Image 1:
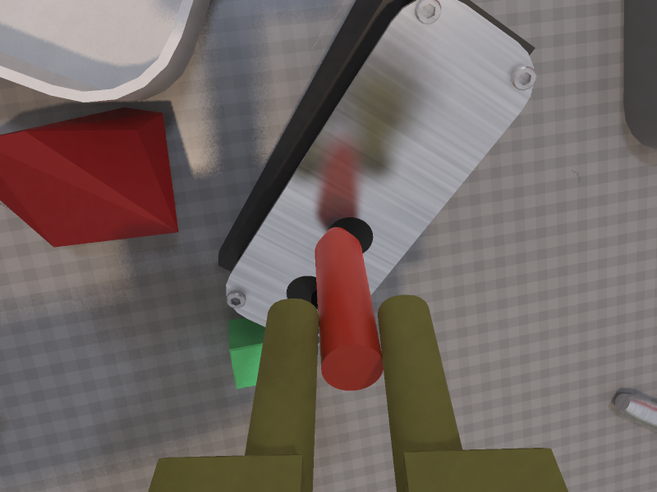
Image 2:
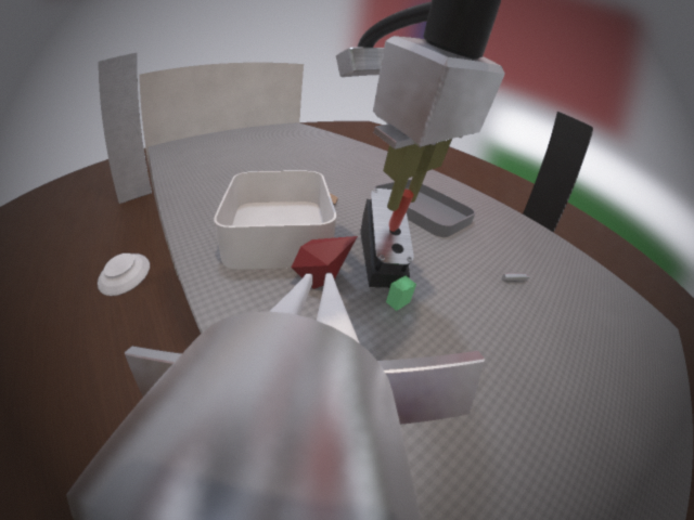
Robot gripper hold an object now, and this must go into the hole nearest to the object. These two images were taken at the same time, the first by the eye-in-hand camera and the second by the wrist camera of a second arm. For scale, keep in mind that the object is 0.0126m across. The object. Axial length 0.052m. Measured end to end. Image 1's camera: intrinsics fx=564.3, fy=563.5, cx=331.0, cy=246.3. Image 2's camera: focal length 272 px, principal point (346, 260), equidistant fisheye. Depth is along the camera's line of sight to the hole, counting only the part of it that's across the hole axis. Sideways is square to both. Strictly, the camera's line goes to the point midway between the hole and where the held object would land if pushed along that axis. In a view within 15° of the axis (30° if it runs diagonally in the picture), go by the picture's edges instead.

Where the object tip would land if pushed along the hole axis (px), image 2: (391, 230)
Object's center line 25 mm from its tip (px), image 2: (399, 212)
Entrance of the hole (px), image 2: (395, 230)
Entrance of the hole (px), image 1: (349, 237)
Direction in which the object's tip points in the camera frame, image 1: [-0.05, -0.52, 0.85]
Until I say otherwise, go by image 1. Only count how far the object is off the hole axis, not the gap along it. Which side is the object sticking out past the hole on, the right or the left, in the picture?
left
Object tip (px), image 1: (336, 237)
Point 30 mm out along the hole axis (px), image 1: (353, 301)
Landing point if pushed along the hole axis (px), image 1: (336, 231)
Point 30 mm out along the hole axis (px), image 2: (402, 212)
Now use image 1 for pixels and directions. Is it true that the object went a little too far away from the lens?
No
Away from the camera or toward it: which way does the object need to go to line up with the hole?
away
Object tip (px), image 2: (392, 228)
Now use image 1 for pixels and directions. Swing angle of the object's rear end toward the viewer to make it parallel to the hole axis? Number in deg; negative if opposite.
0
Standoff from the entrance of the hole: 0.0031 m
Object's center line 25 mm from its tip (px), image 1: (342, 290)
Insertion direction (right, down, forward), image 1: [0.00, -0.53, 0.85]
